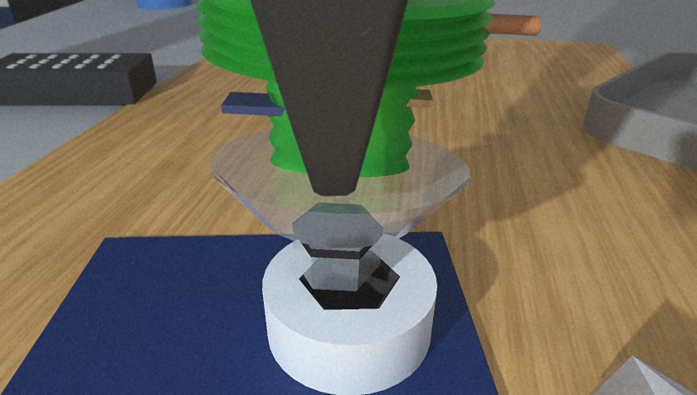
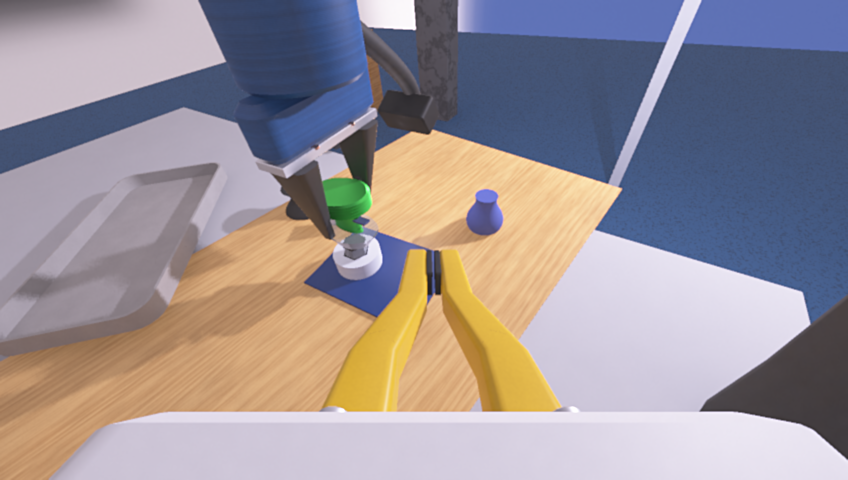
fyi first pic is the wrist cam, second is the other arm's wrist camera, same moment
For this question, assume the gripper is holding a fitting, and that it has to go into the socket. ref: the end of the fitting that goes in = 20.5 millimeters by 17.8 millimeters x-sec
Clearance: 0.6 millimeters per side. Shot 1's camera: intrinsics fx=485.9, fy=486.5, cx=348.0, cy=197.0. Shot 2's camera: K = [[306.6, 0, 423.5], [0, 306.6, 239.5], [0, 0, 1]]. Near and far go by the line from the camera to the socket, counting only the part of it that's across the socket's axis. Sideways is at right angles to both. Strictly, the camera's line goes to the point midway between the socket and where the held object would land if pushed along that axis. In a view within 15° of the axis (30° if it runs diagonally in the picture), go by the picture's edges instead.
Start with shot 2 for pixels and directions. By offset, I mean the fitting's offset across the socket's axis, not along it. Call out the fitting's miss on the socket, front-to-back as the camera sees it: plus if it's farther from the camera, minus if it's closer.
-3.7 mm
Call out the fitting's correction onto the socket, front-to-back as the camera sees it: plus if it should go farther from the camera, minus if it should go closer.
+3.7 mm
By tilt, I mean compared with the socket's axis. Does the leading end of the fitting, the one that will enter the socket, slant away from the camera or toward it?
toward
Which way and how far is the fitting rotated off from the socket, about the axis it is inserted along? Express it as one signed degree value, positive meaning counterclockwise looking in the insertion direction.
-4°
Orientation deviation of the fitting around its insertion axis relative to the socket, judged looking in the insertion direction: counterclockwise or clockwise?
clockwise
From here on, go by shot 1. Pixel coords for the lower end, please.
(336, 265)
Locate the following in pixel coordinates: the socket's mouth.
(349, 277)
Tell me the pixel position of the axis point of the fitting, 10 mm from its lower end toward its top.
(337, 231)
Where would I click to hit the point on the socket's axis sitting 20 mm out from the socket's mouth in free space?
(350, 206)
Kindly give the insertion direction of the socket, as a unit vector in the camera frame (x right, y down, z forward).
[0.00, 0.85, 0.52]
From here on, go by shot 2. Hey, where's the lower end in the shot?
(357, 251)
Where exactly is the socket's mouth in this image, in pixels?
(356, 250)
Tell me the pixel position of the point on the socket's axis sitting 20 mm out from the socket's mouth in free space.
(351, 233)
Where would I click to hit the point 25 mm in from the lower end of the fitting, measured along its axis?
(350, 229)
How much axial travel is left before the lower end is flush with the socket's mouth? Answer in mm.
2.1 mm
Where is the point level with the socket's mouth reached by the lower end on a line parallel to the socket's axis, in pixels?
(357, 252)
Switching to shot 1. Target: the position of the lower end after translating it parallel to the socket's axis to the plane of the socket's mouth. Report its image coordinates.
(336, 272)
